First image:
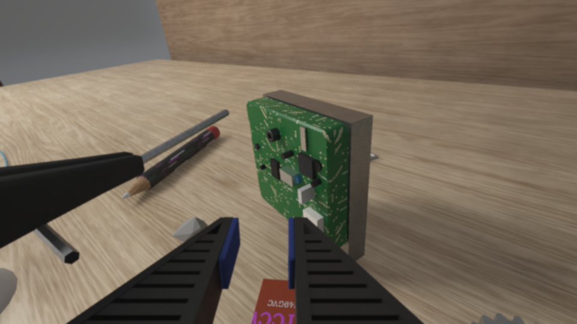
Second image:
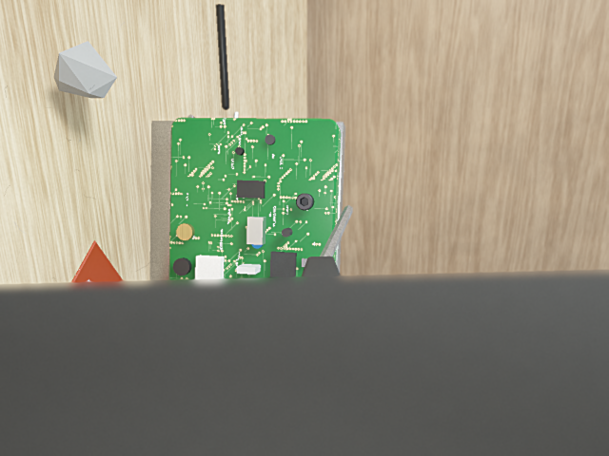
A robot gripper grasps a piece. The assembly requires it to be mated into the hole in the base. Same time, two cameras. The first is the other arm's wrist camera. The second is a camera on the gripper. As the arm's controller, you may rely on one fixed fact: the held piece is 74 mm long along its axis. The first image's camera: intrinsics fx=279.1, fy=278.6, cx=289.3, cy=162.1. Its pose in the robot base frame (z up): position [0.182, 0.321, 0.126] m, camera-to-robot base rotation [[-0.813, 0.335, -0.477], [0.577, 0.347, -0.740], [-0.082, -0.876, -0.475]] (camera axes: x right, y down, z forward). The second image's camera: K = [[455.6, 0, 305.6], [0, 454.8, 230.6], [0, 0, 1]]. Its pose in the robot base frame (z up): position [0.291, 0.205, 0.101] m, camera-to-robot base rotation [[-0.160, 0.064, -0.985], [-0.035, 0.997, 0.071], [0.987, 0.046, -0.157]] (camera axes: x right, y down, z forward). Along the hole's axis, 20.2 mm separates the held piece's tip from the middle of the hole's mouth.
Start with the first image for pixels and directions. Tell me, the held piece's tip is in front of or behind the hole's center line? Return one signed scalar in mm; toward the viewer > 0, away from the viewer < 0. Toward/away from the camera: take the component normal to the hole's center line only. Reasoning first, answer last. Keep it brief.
Tip at (227, 111), hole at (269, 136)
Gap along the axis ≈ 20.2 mm
Pushed straight in, it lands at (266, 101)
Its miss has a component of 8.0 px toward the viewer
Scale that way ≈ 0.94 px/mm
Offset = 8.0 / 0.94 = 8.5 mm
Answer: 8.5
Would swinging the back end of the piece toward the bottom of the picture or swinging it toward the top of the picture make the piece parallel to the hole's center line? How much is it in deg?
Up, 12°
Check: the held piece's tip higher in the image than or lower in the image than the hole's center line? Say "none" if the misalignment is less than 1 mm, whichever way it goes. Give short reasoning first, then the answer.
Tip at (227, 111), hole at (269, 136)
Gap along the axis ≈ 20.2 mm
Pushed straight in, it lands at (266, 101)
Its miss has a component of 34.4 px toward the top of the picture
Scale that way ≈ 2.08 px/mm
Offset = 34.4 / 2.08 = 16.5 mm
Answer: Higher
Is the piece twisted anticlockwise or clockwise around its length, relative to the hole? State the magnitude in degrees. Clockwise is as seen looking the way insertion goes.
Hard to tell from this view: somewhere between 21° clockwise and 9° anticlockwise. A closer look or another angle would help.
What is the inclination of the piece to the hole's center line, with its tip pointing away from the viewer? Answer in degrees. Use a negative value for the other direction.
17
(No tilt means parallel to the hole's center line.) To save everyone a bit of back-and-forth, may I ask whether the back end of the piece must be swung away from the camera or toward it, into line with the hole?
Away
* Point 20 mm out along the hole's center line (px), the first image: (233, 148)
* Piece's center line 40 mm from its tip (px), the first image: (144, 158)
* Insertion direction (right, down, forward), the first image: [0.81, -0.33, 0.48]
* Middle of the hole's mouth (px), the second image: (304, 201)
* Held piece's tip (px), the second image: (348, 209)
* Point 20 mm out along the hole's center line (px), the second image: (294, 201)
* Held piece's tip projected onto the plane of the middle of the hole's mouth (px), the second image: (352, 208)
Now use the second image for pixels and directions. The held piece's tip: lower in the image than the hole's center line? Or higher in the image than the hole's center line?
Lower
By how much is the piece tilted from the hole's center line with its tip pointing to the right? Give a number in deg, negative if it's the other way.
6
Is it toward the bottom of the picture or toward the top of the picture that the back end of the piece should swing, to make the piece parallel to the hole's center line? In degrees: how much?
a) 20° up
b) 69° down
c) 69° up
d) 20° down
a
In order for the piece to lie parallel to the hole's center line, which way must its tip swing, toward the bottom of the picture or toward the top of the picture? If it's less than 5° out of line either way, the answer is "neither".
Down
